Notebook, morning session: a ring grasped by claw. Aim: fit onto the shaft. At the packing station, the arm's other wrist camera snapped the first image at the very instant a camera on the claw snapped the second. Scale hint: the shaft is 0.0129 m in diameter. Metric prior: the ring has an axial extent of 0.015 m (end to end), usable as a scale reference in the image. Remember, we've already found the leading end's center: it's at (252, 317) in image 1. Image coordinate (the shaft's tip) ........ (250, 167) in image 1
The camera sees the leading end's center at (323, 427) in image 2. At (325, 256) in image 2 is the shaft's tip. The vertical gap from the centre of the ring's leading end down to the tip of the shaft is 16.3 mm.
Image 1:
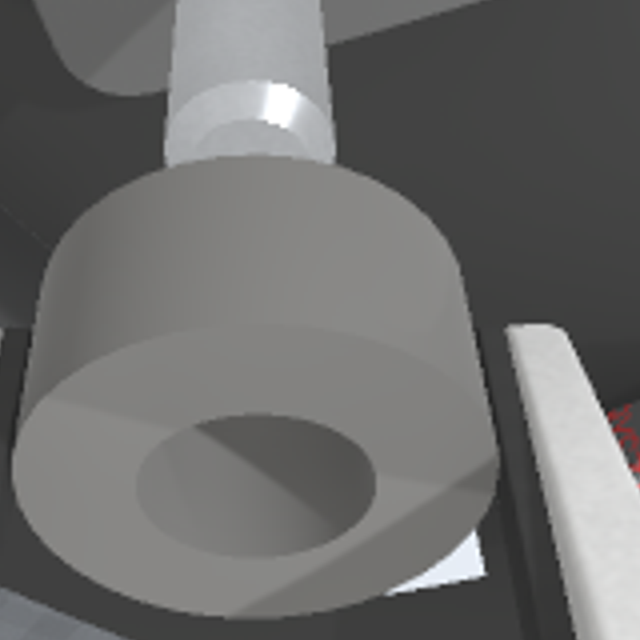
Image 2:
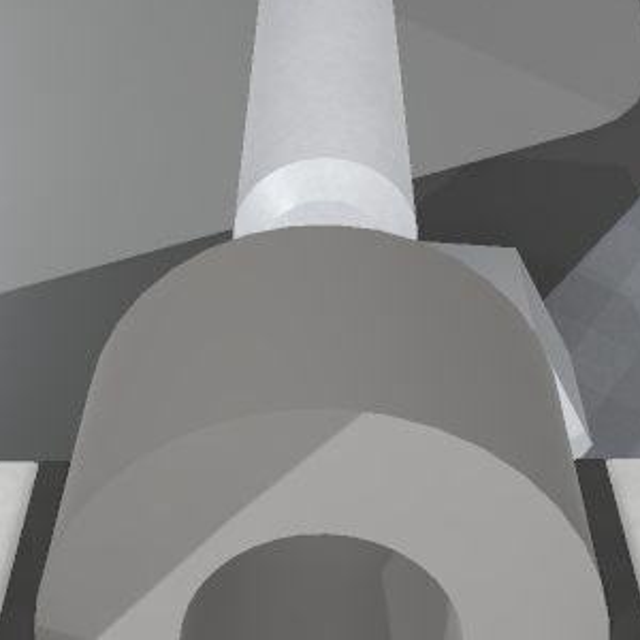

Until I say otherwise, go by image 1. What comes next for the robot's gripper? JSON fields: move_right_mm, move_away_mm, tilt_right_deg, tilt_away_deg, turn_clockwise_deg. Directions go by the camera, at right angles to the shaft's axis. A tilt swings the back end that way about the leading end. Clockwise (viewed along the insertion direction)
{"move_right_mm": -0.1, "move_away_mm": -0.1, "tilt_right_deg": 0, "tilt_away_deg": -1, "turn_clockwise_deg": 0}
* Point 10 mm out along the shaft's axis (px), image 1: (251, 253)
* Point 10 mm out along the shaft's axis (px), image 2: (325, 354)
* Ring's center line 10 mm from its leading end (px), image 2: (322, 569)
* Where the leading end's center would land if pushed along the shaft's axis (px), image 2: (324, 255)
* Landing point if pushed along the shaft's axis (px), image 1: (250, 168)

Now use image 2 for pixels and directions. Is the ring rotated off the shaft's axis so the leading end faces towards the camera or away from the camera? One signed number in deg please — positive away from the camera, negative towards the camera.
+1
